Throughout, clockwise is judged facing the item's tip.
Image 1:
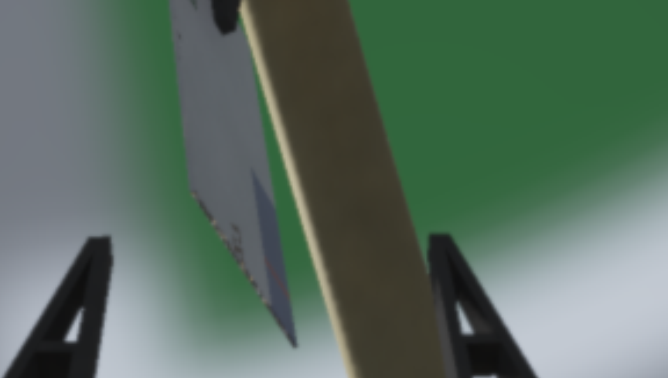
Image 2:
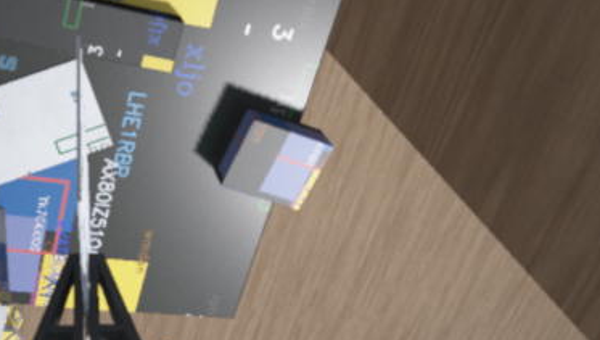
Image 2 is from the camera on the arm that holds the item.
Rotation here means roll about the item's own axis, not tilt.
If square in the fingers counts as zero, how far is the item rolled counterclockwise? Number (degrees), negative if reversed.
-2.5
